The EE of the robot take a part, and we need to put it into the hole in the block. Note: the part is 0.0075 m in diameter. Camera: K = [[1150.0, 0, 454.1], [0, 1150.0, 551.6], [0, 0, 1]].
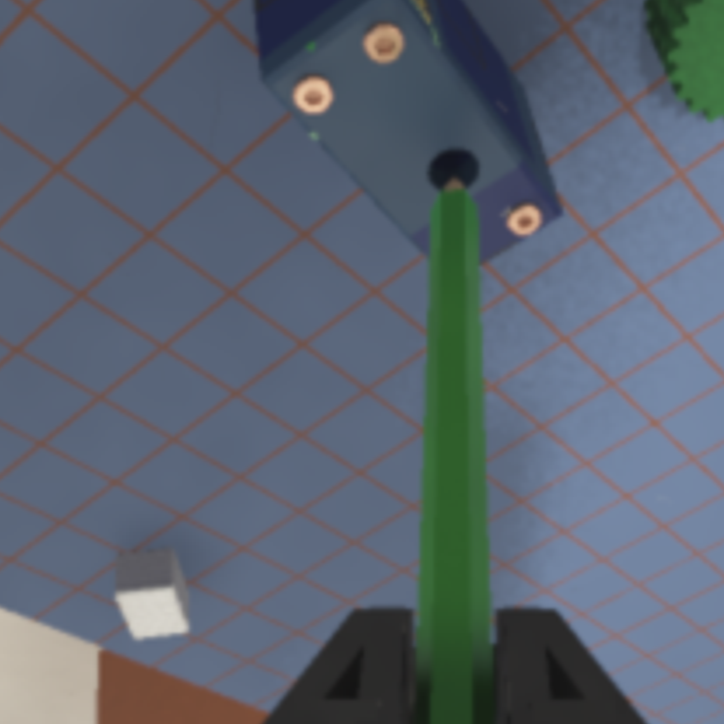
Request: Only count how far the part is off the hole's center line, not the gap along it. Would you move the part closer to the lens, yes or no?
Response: Yes
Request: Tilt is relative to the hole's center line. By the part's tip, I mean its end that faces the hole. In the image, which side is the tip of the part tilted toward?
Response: Right
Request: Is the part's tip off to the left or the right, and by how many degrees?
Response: The right, 6°
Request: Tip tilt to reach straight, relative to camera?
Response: 14° toward the camera.
